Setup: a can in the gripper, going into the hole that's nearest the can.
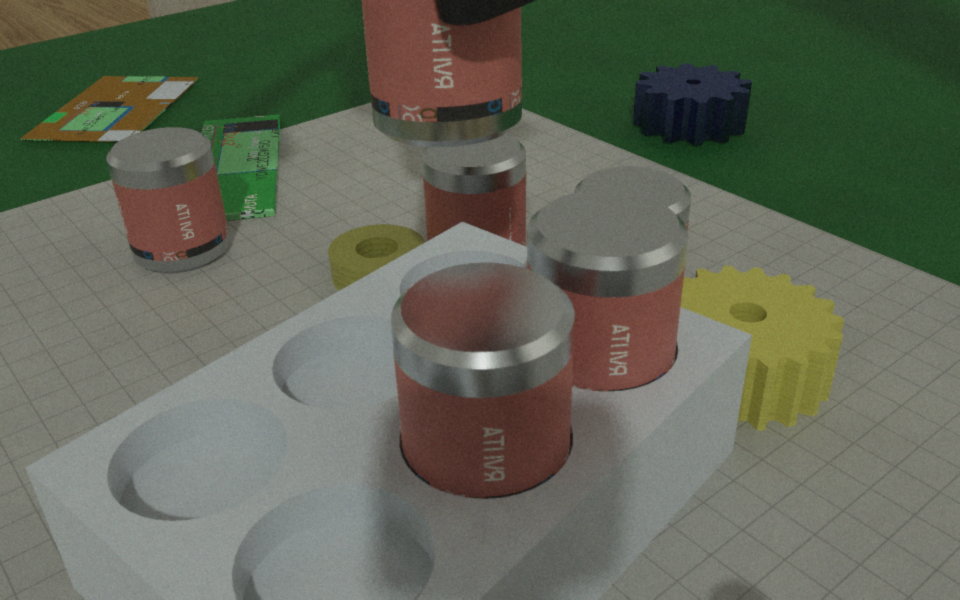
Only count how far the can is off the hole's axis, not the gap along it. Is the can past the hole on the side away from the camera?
No

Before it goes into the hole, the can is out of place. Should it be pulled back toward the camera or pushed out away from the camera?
Pushed out

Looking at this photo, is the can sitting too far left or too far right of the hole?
It's sitting too far left.

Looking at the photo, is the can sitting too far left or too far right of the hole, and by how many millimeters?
Too far left, 3.2 mm

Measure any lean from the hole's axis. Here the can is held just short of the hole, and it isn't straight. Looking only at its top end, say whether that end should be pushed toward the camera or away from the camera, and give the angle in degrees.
Toward the camera, 5°

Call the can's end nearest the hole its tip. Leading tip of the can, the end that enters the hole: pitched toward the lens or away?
Toward the lens
